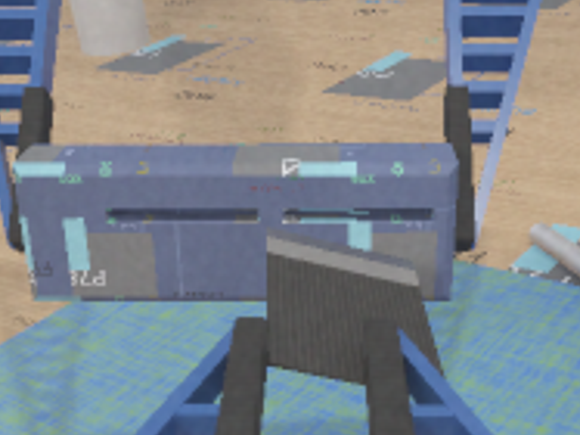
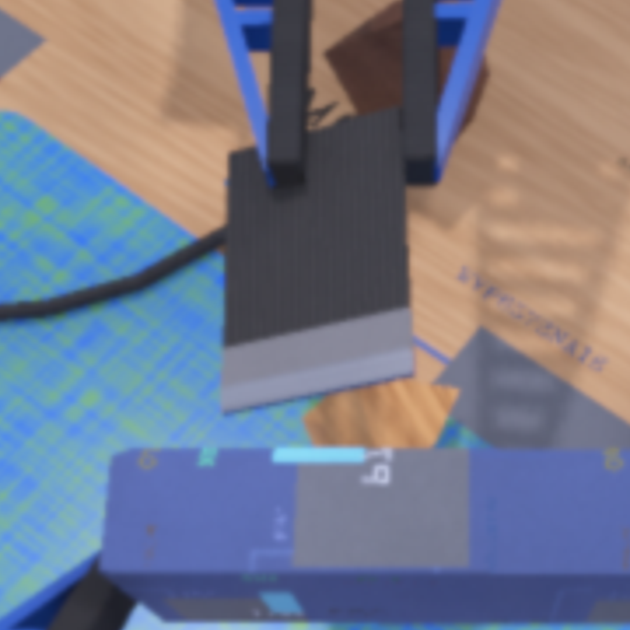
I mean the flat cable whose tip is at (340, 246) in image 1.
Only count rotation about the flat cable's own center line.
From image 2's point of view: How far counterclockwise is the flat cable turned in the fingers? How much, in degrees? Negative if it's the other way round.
15

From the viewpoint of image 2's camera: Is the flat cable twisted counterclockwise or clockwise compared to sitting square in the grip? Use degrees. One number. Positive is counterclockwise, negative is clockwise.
15

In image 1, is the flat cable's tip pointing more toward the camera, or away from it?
away

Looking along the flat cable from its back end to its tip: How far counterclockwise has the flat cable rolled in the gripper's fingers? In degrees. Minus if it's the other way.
-15

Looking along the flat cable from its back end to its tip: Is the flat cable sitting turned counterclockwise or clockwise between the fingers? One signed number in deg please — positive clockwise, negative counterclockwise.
15
